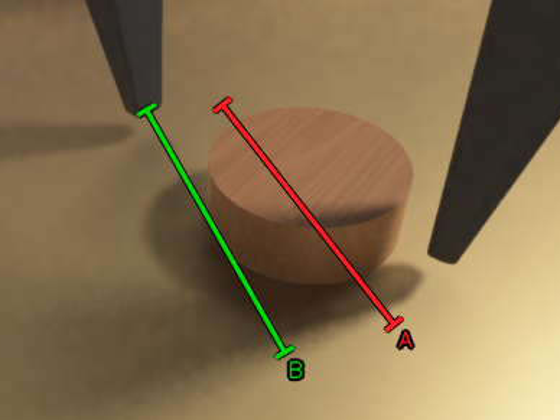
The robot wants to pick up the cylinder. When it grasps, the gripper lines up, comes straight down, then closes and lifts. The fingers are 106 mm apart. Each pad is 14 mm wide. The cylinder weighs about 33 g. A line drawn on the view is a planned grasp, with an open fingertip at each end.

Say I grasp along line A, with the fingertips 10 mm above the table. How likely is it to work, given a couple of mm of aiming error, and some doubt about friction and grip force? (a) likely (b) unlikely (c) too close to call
a
